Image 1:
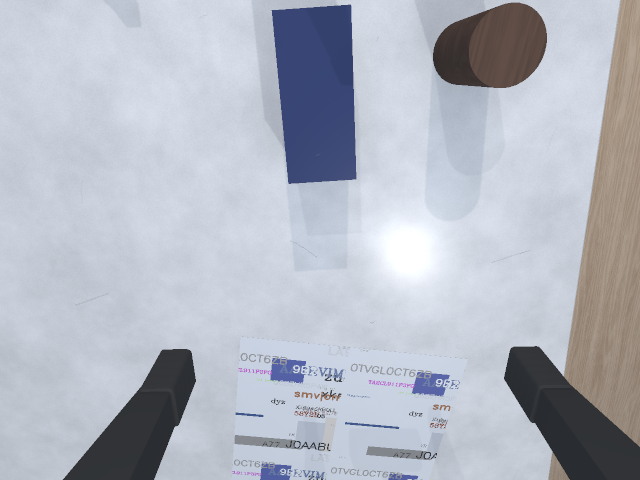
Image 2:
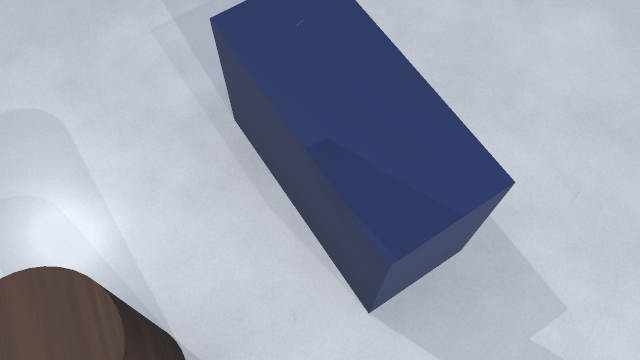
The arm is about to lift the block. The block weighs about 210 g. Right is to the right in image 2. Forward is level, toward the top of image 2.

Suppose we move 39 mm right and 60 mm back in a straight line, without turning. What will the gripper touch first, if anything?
Nothing
